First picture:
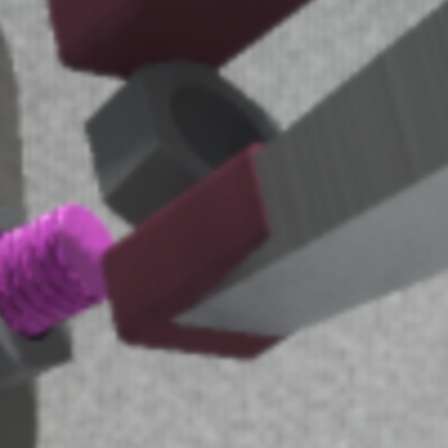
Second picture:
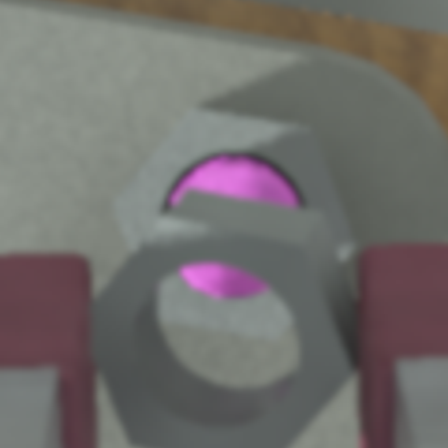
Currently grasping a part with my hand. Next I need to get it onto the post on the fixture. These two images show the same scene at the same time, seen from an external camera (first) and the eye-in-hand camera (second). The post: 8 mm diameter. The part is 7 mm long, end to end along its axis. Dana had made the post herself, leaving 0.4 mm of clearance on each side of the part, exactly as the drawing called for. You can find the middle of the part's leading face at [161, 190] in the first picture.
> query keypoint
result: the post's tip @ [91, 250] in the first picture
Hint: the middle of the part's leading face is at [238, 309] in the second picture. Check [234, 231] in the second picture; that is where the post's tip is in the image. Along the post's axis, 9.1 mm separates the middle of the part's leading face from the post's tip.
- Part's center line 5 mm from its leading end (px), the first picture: [204, 148]
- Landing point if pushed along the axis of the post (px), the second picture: [236, 297]
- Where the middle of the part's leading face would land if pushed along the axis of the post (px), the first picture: [60, 238]
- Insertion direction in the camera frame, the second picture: [0.00, -0.08, 1.00]
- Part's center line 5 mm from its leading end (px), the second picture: [221, 337]

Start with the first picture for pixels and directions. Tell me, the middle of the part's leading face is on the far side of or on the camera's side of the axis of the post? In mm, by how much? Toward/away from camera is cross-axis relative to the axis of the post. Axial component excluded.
3.4 mm to the camera's side
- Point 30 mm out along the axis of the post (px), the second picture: [239, 264]
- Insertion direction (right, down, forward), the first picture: [-0.72, 0.40, 0.56]

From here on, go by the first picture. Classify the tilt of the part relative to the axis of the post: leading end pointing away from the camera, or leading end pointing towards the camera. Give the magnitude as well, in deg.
6 degrees away

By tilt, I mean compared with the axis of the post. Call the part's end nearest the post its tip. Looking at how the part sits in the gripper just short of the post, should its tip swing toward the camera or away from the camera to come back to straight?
Its tip should swing 6° toward the camera.
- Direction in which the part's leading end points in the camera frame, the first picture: [-0.53, 0.61, 0.60]
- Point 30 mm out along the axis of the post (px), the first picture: [438, 85]

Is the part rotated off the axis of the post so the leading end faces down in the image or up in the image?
Down
